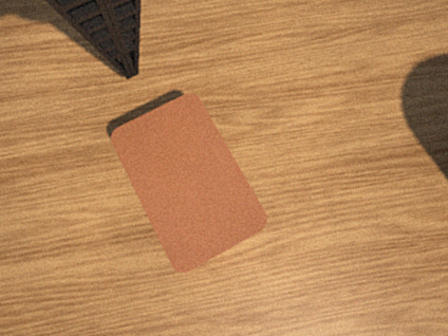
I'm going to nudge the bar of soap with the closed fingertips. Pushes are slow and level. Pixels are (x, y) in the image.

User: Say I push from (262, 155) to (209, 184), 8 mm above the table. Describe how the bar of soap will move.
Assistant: It slides, and turns clockwise by about 5° (seen from above).

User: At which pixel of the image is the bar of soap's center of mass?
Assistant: (187, 180)

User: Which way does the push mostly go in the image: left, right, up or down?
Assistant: left
